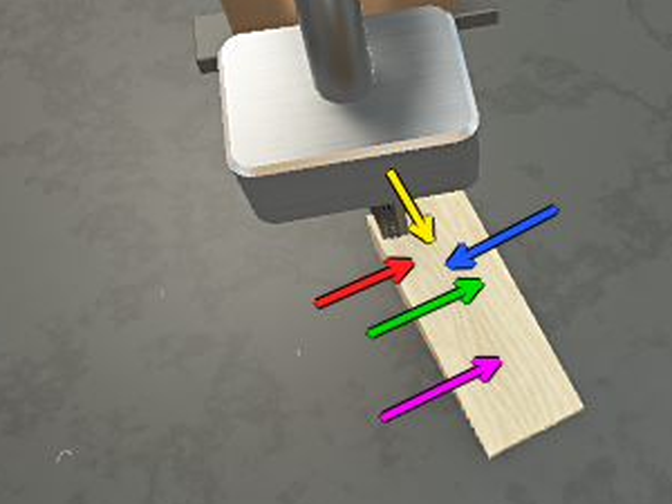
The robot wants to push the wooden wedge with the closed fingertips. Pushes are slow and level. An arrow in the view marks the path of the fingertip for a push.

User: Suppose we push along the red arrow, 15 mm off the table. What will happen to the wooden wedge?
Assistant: It slides, and turns clockwise by about 10° (seen from above).
